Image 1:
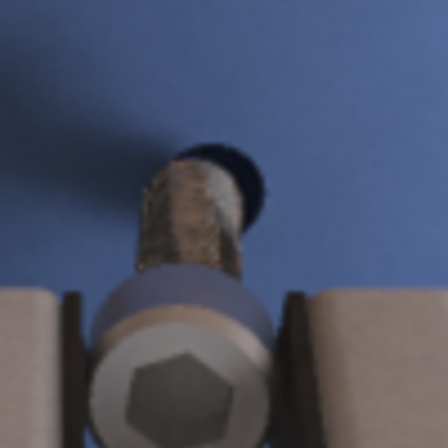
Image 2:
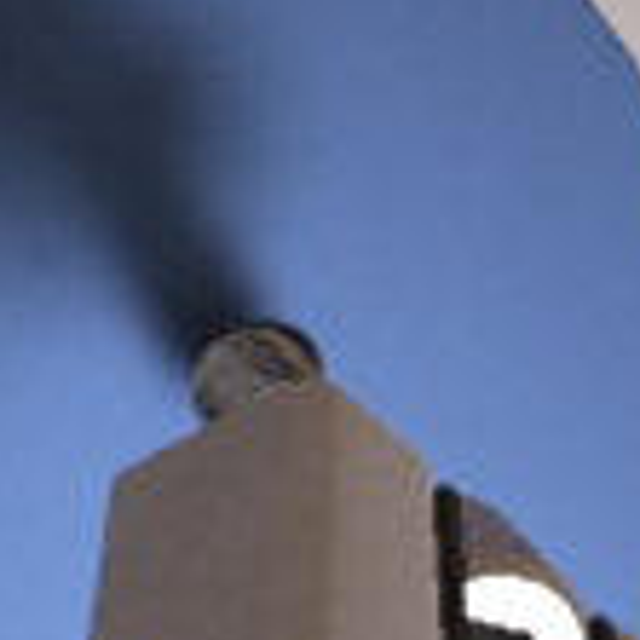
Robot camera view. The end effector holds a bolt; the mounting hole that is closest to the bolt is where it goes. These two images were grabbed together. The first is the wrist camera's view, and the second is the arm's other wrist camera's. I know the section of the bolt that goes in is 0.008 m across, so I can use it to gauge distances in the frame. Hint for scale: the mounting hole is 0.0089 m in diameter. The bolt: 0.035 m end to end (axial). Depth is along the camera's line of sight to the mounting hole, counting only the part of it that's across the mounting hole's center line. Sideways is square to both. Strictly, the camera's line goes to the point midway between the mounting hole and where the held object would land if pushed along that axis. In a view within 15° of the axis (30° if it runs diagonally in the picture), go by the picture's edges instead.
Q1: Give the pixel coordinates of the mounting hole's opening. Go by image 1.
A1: (211, 194)
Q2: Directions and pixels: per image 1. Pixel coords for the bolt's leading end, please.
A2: (191, 203)
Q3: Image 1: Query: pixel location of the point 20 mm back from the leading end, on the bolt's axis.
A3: (185, 302)
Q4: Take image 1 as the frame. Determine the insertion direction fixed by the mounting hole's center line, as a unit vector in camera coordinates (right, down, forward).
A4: [0.03, -0.32, 0.95]
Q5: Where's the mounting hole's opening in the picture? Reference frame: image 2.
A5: (258, 384)
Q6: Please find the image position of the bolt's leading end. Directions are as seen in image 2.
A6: (248, 384)
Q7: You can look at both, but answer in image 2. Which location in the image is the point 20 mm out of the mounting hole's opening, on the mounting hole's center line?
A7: (393, 540)
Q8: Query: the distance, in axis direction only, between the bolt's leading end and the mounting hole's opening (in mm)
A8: 1.7 mm
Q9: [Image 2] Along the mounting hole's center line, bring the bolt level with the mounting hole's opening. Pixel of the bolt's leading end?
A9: (239, 372)
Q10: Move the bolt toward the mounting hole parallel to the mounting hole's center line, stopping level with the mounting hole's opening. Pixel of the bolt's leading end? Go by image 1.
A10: (190, 196)
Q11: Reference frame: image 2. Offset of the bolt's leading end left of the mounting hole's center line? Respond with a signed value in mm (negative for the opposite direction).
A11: +0.4
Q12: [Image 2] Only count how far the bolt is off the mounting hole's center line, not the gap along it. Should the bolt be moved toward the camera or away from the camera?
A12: away from the camera
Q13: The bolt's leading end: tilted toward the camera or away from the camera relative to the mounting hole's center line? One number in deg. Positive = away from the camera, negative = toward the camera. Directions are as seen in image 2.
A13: +4
